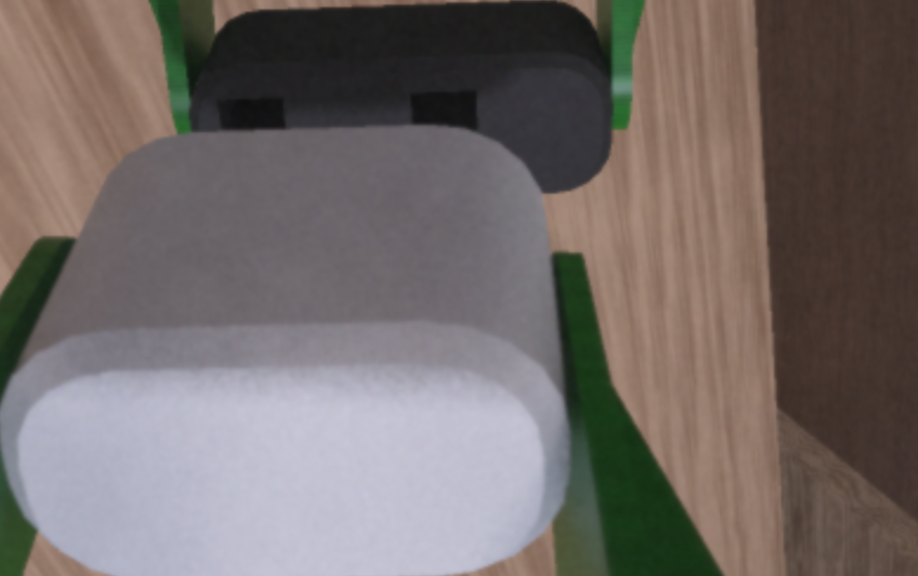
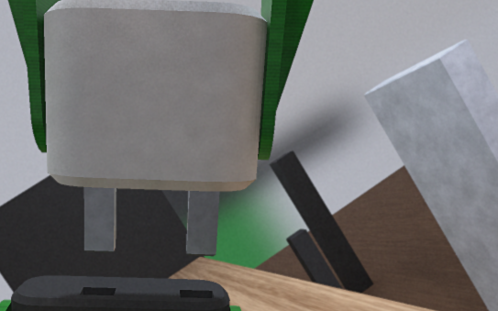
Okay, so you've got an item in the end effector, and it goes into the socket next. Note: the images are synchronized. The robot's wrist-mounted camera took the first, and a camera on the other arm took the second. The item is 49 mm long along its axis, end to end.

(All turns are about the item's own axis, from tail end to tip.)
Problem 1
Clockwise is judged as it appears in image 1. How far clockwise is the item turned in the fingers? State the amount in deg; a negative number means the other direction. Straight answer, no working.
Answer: -4.3
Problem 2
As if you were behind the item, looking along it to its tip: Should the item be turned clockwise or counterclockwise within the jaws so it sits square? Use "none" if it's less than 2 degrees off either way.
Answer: Clockwise
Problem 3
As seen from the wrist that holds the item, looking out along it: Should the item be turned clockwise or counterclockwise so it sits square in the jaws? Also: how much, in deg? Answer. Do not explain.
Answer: Clockwise, 4.3 degrees
